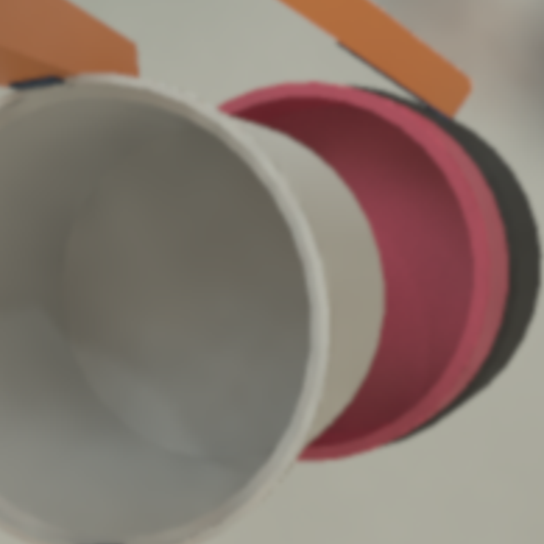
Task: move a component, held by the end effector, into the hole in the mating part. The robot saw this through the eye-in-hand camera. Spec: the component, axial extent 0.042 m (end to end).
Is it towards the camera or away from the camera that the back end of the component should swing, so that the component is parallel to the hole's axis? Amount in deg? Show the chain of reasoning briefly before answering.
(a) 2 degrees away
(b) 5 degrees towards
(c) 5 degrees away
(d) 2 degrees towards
If it were straight, the component would be seen about 22° from end-on
It's seen about 20° from end-on
Its back end leans 22 - 20 = 2° towards the camera, so its leading end points away from the camera
Final answer: a
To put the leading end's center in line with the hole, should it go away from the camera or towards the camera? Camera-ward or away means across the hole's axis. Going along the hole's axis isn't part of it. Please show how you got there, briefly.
Leading end at [213, 294], hole at [297, 273]
Gap along the axis ≈ 18.2 mm
Pushed straight in, it lands at [255, 288]
Its miss has a component of 43.2 px away from the camera
Scale that way ≈ 5.98 px/mm
Offset = 43.2 / 5.98 = 7.2 mm
Final answer: towards
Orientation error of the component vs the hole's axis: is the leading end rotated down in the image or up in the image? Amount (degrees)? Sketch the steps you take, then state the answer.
Leading end at [213, 294]
30 mm back along its center line: [130, 312]
If it were straight, that would be at [123, 305]
The difference has a component of 8.1 px down in the image
At about 8.1 px/mm, that's 8.1 / 8.1 = 1.0 mm
Its back end leans asin(1.0 / 30) = 2° that way, so its leading end points up in the image
Final answer: 2 degrees up
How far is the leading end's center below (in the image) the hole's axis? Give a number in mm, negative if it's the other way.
+1.7
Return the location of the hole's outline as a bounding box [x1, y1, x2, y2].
[138, 96, 474, 447]
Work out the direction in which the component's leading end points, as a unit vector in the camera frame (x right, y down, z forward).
[0.34, -0.08, 0.94]
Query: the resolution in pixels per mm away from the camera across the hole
6.1
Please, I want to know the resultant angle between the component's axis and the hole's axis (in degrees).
3
